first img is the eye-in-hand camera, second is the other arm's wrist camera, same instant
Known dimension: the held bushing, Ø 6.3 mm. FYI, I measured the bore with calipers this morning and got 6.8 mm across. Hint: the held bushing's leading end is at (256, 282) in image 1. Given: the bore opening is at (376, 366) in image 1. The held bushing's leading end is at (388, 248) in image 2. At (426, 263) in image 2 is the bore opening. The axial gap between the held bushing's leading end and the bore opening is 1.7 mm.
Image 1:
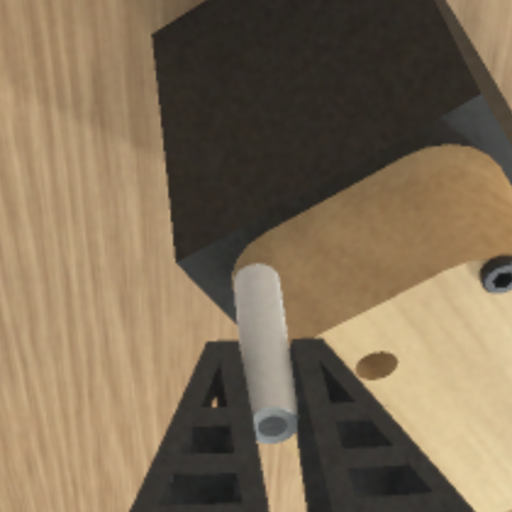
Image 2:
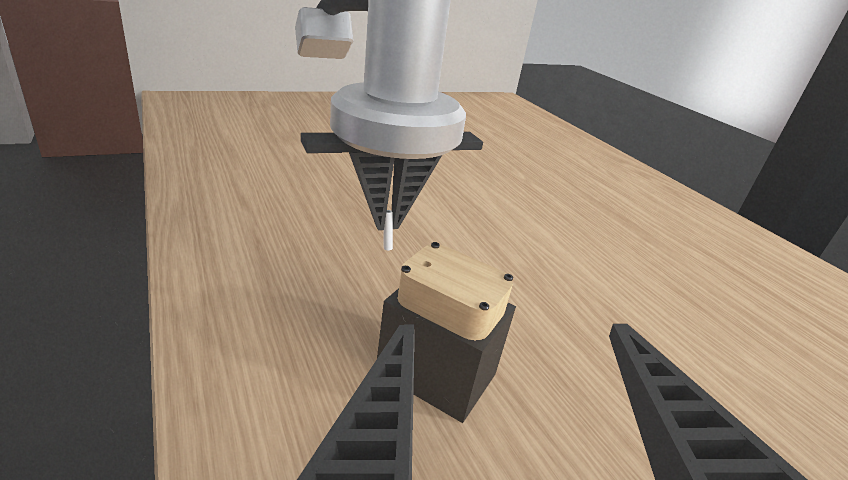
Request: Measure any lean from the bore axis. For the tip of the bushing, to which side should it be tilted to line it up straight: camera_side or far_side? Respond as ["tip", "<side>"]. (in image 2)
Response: ["tip", "far_side"]
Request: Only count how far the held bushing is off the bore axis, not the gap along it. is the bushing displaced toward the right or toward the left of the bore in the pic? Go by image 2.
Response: toward the left
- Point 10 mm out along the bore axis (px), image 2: (428, 252)
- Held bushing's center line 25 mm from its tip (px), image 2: (387, 215)
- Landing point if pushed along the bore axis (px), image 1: (255, 273)
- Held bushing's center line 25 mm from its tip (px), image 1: (270, 408)
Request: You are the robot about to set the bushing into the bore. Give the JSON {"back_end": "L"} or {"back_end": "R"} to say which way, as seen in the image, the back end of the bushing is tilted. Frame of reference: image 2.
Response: {"back_end": "L"}
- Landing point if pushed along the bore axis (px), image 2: (387, 250)
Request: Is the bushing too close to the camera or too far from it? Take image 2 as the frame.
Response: Too far
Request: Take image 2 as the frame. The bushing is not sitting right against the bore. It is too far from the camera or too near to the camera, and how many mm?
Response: Too far from the camera, by 10 mm.
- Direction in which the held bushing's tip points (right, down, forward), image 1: [0.07, -0.51, 0.86]
